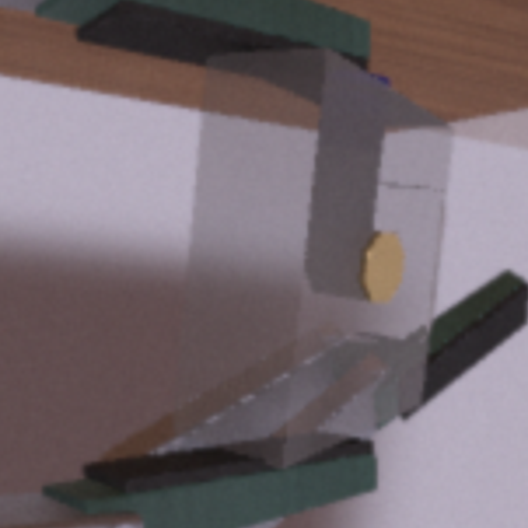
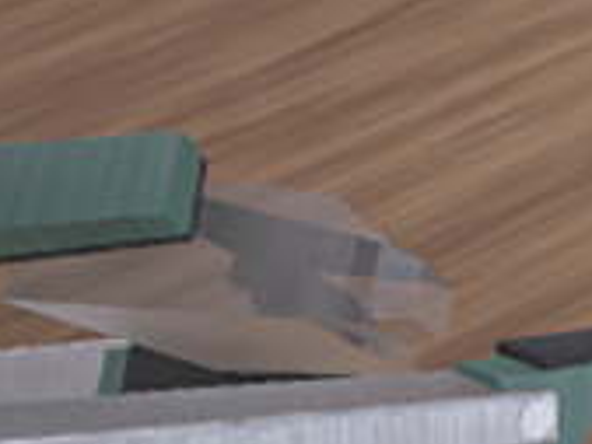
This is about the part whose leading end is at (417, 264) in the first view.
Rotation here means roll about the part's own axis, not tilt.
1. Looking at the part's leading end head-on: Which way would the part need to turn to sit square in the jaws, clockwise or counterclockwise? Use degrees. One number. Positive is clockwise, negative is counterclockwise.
9
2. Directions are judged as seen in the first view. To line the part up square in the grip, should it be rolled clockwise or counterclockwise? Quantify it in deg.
9 deg counterclockwise
